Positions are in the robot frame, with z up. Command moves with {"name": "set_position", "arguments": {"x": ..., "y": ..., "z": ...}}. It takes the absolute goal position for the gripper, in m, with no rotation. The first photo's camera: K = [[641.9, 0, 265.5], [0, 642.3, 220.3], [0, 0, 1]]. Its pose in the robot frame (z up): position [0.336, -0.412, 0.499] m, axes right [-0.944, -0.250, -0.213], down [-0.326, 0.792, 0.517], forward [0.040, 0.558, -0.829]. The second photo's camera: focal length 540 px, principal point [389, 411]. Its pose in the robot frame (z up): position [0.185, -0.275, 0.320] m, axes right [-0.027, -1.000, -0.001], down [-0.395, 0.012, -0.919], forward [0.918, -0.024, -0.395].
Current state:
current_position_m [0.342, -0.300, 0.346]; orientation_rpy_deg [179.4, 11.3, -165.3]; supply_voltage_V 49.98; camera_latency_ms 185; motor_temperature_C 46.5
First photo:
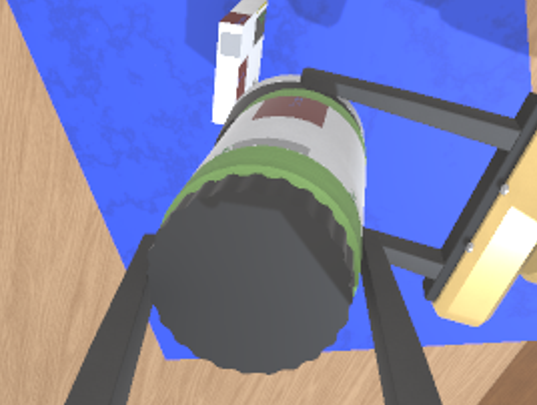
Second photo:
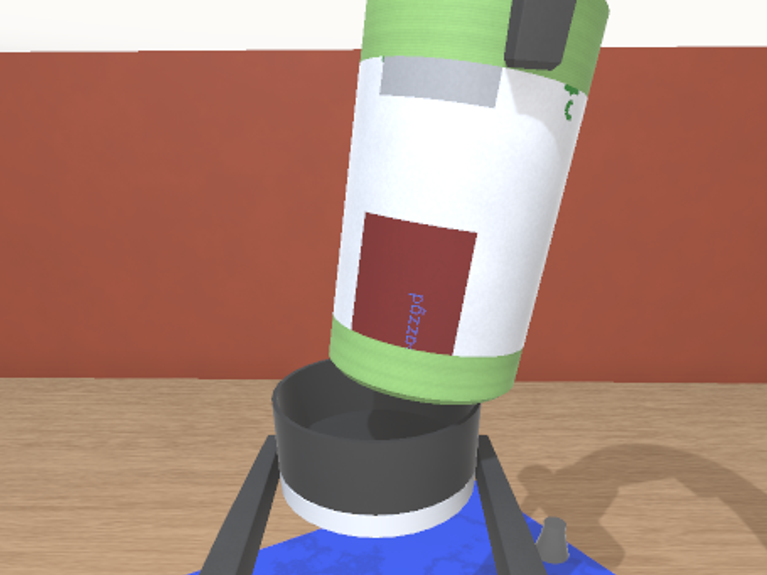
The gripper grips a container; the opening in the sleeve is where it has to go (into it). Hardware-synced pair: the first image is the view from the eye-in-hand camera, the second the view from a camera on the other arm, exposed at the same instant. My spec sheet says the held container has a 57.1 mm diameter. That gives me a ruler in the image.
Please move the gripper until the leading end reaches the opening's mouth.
{"name": "set_position", "arguments": {"x": 0.344, "y": -0.286, "z": 0.338}}
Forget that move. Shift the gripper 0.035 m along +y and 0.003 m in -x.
{"name": "set_position", "arguments": {"x": 0.339, "y": -0.265, "z": 0.346}}
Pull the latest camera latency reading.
185 ms
